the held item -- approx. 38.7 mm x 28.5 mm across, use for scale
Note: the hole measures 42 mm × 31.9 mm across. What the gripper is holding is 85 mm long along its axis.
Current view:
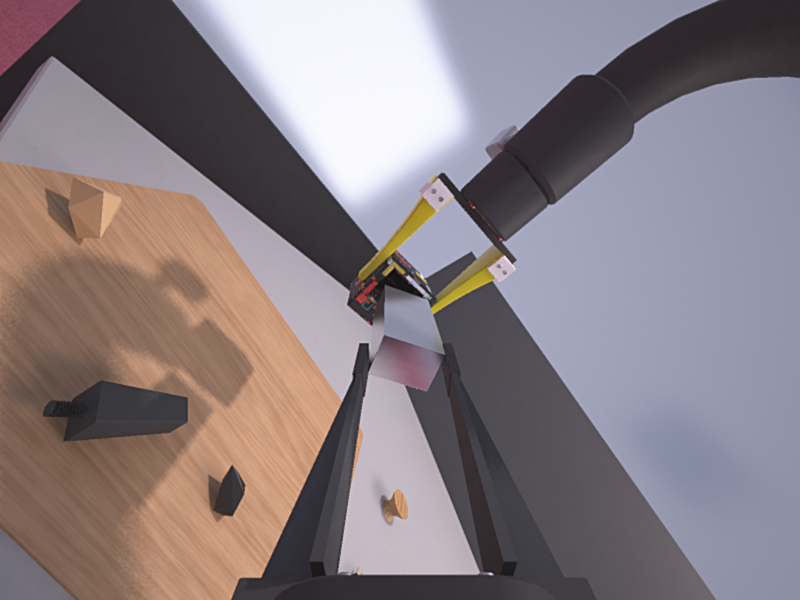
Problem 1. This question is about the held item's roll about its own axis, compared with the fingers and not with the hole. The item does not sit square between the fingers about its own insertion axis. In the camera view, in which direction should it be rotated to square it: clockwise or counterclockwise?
Counterclockwise
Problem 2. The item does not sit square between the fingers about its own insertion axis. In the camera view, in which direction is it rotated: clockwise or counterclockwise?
Clockwise
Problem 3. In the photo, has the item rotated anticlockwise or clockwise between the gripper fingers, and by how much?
It has rotated 21° clockwise between the fingers.
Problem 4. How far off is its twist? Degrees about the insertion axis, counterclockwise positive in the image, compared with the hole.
+24
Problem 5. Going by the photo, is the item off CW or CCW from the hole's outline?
It's off 24° CCW.
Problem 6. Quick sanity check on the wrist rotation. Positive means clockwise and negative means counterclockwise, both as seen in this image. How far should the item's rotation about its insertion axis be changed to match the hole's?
24°
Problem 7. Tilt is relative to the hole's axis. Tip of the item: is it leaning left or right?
Right.
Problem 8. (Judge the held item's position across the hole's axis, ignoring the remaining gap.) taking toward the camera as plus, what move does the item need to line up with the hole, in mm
+5.1 mm
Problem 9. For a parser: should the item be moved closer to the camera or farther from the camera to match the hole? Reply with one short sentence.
It should be moved closer to the camera.
